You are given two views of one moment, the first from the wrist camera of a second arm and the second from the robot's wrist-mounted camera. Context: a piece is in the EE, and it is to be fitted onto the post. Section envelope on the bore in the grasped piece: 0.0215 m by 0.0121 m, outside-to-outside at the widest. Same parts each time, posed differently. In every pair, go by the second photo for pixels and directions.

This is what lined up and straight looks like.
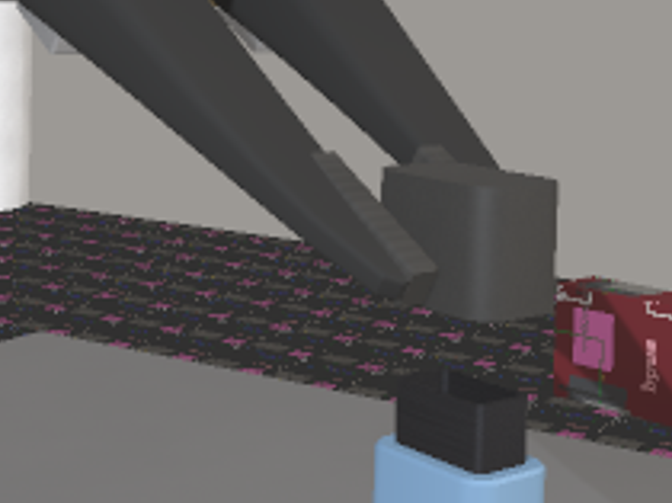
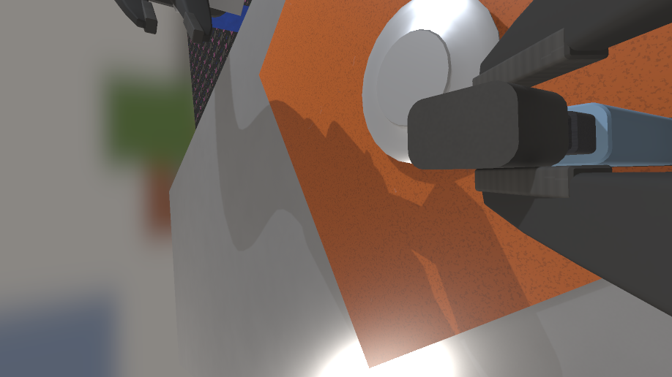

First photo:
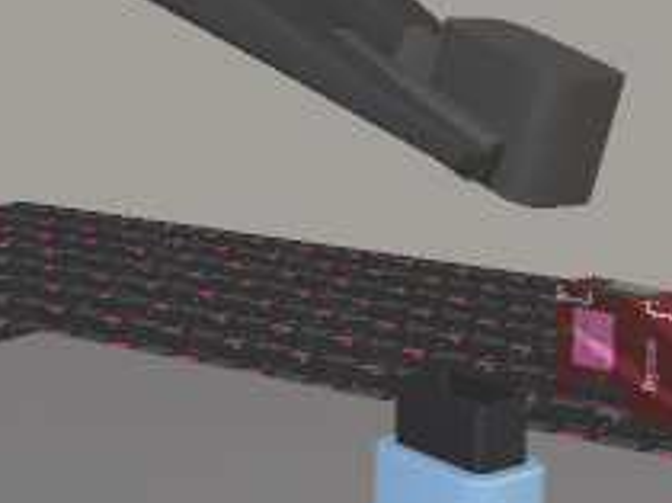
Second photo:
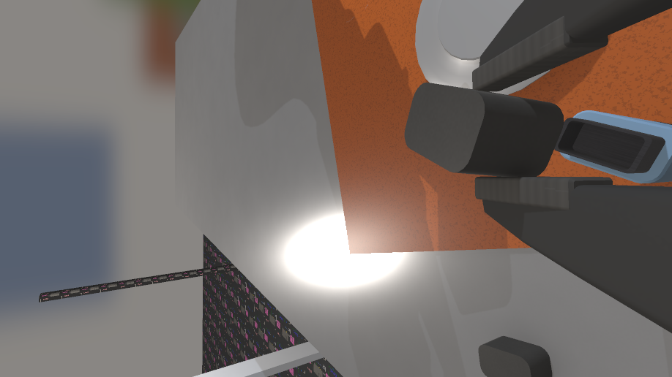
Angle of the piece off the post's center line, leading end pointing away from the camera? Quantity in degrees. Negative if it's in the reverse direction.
-16

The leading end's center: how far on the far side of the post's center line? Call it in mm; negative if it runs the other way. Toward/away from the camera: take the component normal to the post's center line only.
6

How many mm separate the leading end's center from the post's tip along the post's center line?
33 mm

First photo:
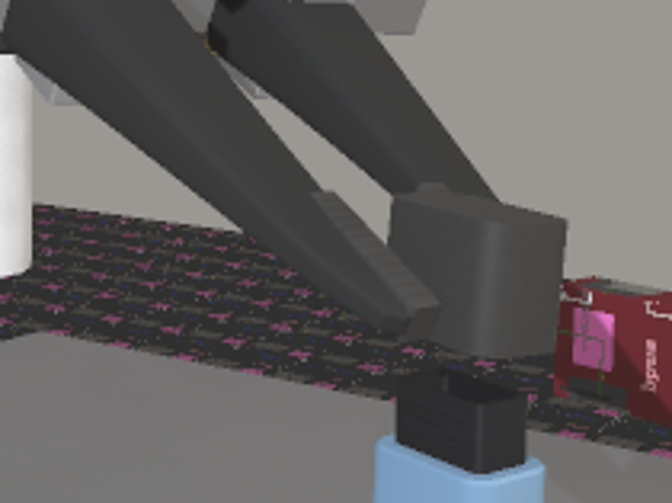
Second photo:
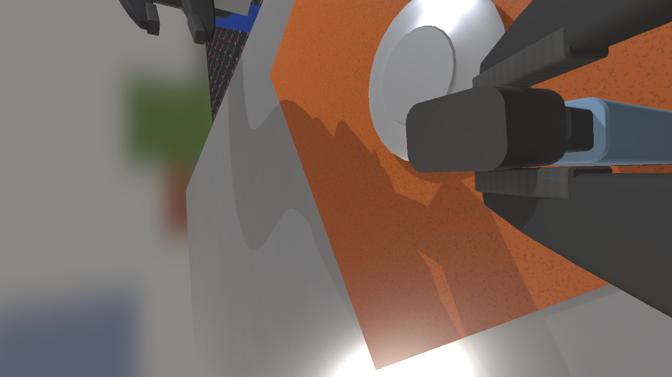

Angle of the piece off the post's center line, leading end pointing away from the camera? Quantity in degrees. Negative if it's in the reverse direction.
-2

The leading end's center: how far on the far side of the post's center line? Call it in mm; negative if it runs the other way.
0

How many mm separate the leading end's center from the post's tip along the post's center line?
8 mm

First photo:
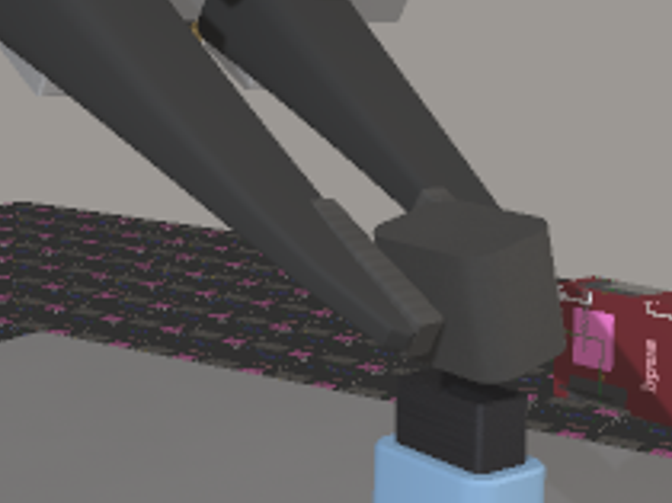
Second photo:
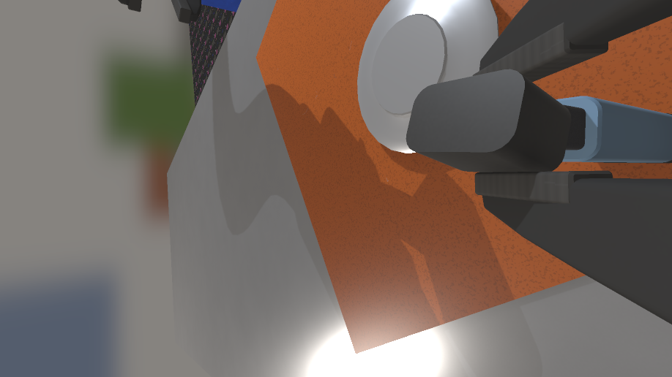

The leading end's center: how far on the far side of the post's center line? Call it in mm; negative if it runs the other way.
0

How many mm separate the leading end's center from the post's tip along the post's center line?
5 mm

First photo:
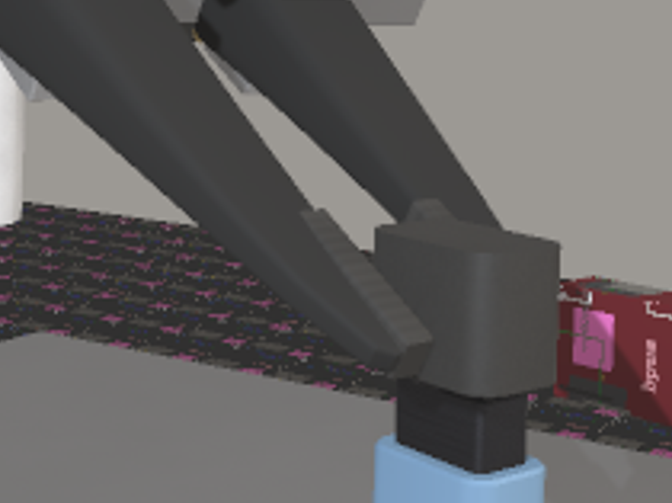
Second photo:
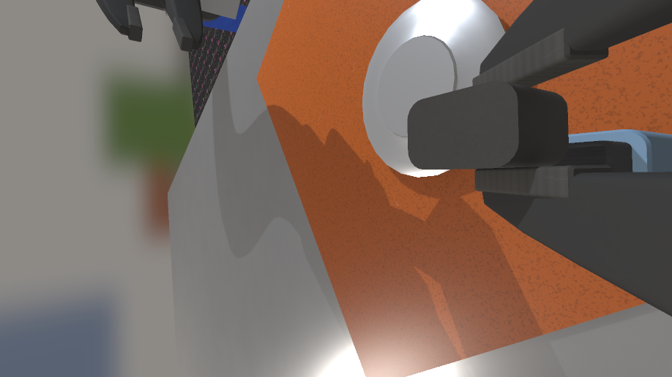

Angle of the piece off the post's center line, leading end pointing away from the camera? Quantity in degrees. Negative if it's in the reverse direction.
0

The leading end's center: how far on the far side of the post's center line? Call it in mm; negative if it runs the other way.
10

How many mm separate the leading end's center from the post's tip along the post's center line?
5 mm
